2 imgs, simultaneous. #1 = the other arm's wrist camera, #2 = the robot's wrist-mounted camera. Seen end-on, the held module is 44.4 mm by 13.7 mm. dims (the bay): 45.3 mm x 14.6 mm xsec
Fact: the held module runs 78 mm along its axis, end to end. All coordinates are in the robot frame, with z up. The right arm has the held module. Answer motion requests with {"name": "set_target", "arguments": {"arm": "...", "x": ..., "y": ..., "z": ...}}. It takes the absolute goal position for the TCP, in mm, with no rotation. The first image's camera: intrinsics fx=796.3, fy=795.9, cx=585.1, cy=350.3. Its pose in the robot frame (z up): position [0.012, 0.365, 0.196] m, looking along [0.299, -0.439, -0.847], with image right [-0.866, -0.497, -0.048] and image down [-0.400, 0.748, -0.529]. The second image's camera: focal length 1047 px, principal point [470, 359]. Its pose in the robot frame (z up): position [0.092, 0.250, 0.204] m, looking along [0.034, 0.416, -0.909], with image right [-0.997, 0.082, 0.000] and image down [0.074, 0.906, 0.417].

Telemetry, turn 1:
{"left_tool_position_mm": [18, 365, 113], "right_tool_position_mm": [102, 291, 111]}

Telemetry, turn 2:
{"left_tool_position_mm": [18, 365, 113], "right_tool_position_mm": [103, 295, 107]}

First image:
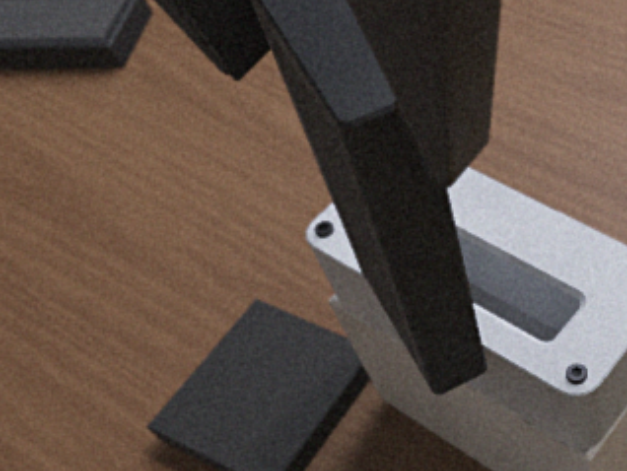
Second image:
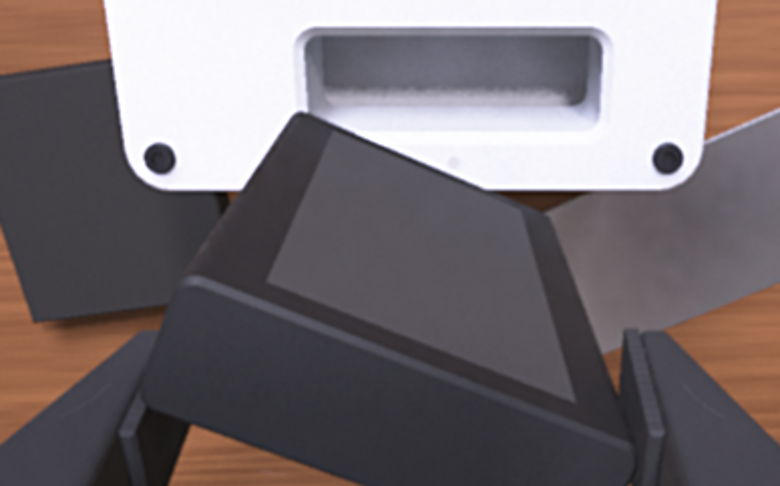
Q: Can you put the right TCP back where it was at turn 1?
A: {"name": "set_target", "arguments": {"arm": "right", "x": 102, "y": 291, "z": 111}}

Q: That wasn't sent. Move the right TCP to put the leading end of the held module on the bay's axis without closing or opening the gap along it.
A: {"name": "set_target", "arguments": {"arm": "right", "x": 95, "y": 278, "z": 107}}

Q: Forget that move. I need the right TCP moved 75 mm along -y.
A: {"name": "set_target", "arguments": {"arm": "right", "x": 103, "y": 220, "z": 107}}
